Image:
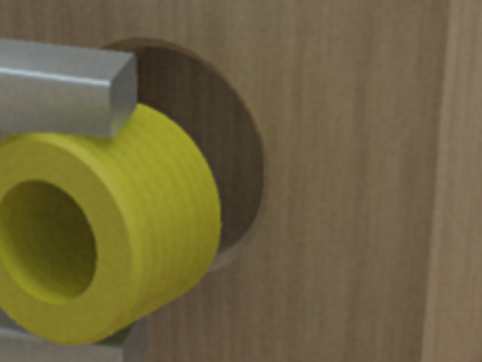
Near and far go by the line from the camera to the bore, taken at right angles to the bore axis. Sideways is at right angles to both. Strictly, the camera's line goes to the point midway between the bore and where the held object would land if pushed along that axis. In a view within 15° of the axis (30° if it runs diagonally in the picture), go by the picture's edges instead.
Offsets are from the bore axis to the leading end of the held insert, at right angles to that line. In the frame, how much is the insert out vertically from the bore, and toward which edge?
4.1 mm, toward the bottom edge
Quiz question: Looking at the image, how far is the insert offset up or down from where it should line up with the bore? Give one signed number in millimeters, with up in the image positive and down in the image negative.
-4.1 mm
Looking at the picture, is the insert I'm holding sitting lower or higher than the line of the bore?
lower
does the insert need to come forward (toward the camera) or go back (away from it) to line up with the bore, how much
forward, 3.1 mm
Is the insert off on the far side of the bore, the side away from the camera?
Yes
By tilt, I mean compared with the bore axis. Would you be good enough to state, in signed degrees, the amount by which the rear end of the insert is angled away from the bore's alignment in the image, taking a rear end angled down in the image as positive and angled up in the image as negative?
-3°
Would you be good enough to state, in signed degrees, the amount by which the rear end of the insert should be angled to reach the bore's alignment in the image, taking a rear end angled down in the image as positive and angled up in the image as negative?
+3°
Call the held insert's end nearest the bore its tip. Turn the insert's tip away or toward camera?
toward
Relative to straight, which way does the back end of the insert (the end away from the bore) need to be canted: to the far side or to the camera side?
Far side
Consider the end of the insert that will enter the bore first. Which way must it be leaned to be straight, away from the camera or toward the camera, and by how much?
Toward the camera, 3°
